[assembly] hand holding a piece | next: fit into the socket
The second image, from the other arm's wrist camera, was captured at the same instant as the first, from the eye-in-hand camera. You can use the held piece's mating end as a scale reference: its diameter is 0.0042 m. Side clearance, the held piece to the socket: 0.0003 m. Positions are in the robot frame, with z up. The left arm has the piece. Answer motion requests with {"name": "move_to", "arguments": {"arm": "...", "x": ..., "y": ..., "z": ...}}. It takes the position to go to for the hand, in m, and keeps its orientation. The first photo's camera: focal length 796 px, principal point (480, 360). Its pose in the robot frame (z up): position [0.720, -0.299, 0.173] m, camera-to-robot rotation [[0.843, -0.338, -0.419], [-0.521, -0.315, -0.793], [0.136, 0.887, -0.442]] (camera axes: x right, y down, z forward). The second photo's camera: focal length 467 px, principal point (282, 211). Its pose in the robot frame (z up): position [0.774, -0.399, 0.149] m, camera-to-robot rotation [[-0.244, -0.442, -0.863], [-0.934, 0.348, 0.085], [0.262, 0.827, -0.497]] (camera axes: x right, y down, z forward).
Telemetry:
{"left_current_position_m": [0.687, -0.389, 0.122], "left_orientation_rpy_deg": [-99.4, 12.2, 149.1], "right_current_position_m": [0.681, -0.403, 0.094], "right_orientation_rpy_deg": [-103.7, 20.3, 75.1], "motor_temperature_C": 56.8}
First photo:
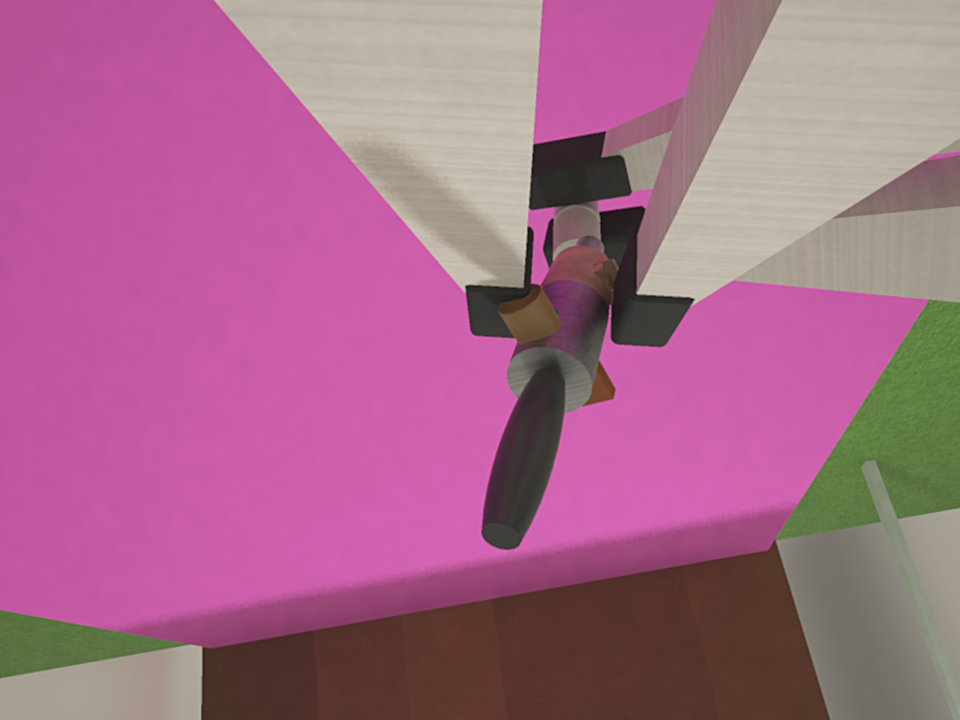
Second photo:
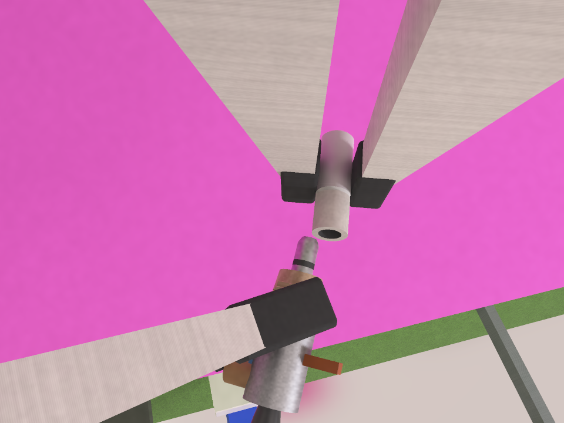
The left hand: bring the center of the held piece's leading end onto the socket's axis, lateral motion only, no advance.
{"name": "move_to", "arguments": {"arm": "left", "x": 0.683, "y": -0.392, "z": 0.123}}
